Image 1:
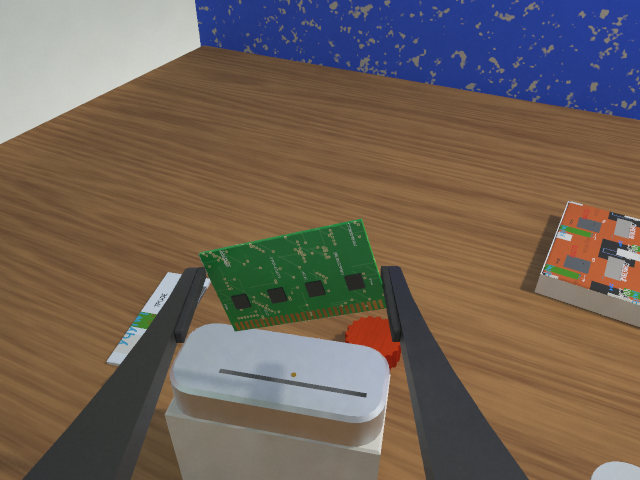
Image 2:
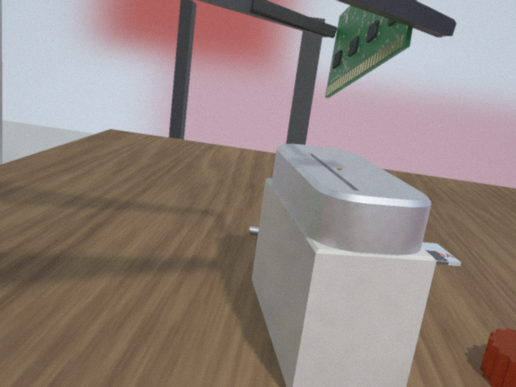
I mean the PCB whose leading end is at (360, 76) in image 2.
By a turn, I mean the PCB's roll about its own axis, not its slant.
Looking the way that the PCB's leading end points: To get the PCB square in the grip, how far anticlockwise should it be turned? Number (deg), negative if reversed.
11
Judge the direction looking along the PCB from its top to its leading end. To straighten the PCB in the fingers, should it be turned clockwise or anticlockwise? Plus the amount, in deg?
anticlockwise, 11 degrees
